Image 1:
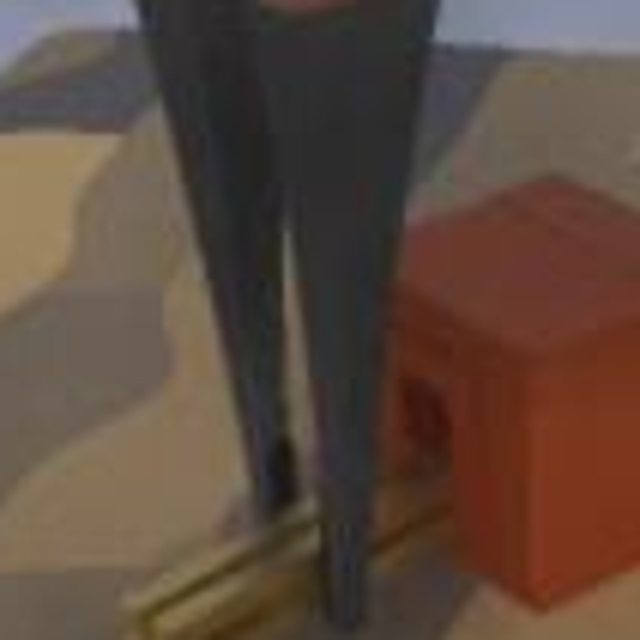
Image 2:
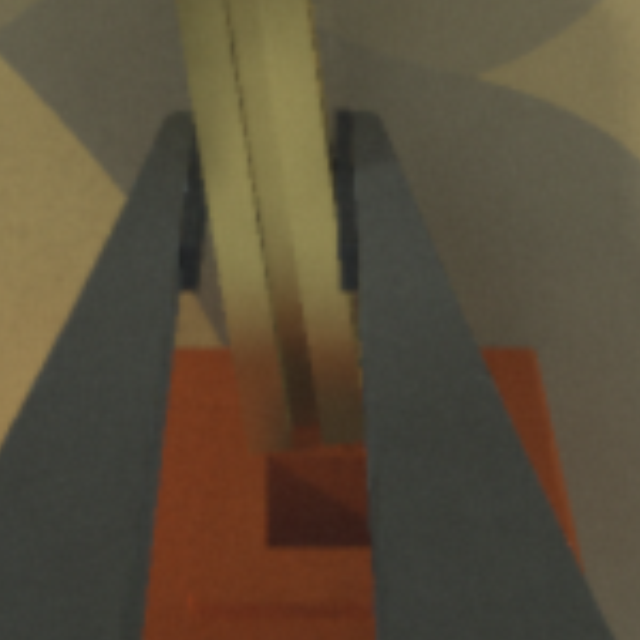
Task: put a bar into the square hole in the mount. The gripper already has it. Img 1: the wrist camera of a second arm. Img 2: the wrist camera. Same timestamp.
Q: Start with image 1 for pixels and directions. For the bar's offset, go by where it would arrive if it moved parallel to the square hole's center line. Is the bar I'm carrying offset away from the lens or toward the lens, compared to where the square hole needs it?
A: It's offset away from the lens.

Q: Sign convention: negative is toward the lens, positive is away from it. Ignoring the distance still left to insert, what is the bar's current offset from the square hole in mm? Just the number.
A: 5

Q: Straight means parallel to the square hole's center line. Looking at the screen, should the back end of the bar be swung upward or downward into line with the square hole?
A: upward

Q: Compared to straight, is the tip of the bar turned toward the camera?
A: No

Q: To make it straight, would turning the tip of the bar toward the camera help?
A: Yes

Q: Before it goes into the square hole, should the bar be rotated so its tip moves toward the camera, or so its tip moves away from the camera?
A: It should be rotated so its tip moves toward the camera.

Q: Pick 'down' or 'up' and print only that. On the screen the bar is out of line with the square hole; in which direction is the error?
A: down

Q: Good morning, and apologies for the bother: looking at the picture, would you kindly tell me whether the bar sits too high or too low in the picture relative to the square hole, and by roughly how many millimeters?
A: Too low, by 9 mm
